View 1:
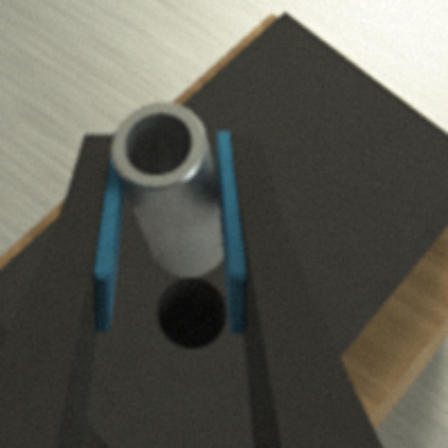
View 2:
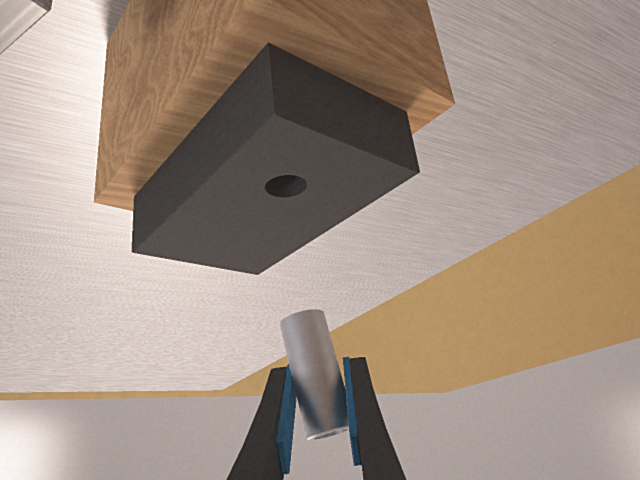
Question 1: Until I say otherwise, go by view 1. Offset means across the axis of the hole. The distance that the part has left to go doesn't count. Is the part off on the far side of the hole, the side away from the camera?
No

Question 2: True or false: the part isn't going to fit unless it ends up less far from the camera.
False

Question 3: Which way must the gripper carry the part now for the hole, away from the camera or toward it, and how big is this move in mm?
Away from the camera, 3.1 mm.

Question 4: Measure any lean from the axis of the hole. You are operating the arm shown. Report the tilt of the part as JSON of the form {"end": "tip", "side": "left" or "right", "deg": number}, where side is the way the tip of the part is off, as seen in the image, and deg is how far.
{"end": "tip", "side": "right", "deg": 8.6}

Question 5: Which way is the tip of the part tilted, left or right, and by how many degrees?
Right, 8.6 degrees

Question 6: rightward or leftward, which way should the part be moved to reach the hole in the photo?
rightward
